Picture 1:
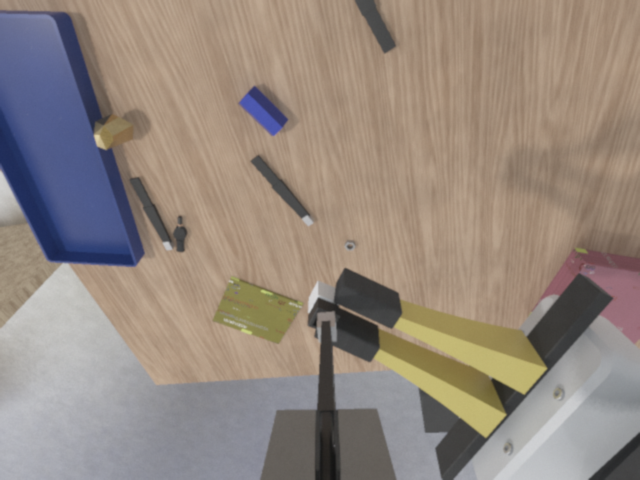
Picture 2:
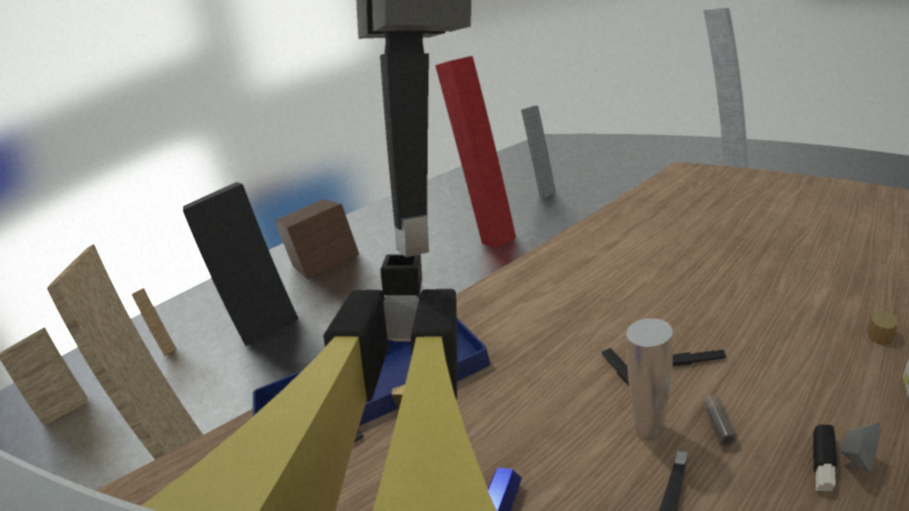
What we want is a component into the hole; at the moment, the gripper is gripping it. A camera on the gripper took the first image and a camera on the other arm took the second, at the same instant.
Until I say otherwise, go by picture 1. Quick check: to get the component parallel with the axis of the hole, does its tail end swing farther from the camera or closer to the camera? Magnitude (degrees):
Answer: farther, 0.9°
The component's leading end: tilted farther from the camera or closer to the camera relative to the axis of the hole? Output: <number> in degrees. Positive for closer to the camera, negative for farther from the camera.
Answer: -0.9
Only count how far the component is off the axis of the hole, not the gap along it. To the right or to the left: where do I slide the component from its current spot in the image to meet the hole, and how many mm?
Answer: To the left, 1.3 mm
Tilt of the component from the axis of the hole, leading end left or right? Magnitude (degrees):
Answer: right, 0.6°
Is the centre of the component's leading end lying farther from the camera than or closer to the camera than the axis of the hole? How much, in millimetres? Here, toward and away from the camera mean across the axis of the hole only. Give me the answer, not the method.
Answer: closer, 3.0 mm
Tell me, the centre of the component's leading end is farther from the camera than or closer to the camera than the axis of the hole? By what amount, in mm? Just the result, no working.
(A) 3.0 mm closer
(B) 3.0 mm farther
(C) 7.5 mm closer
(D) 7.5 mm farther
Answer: A
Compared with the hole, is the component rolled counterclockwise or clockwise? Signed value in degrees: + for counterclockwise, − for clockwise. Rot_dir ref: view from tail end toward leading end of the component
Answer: +30.8
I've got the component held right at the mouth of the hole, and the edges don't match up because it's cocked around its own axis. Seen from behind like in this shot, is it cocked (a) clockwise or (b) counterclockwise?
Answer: b
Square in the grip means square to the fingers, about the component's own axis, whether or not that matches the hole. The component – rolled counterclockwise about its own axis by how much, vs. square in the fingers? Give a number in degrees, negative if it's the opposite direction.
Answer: +4.7
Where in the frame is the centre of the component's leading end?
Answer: [326, 319]
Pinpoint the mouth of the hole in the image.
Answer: [323, 321]
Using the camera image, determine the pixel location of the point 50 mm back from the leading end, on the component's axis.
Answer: [327, 420]
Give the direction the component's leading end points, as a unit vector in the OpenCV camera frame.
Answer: [0.01, -0.38, 0.92]
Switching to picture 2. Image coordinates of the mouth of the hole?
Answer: [401, 260]
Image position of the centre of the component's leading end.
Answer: [412, 251]
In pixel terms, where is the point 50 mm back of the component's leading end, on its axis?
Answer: [404, 61]
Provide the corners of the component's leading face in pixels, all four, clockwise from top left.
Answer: [395, 250], [418, 245], [429, 252], [406, 257]
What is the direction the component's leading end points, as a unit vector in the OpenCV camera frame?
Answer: [0.02, 0.94, 0.34]
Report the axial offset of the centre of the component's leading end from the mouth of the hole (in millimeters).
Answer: 2.5 mm
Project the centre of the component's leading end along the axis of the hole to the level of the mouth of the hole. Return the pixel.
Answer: [412, 259]
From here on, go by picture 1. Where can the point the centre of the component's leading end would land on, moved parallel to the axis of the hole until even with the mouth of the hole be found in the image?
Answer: [326, 315]
